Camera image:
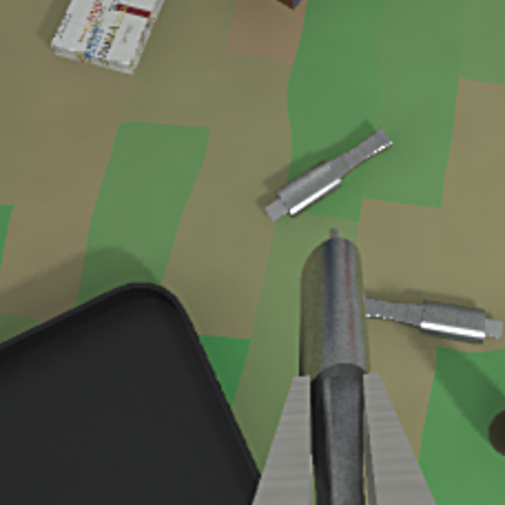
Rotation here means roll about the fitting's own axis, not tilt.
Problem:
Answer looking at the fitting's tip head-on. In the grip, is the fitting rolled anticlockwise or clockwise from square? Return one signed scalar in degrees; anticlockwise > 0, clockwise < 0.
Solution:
+14
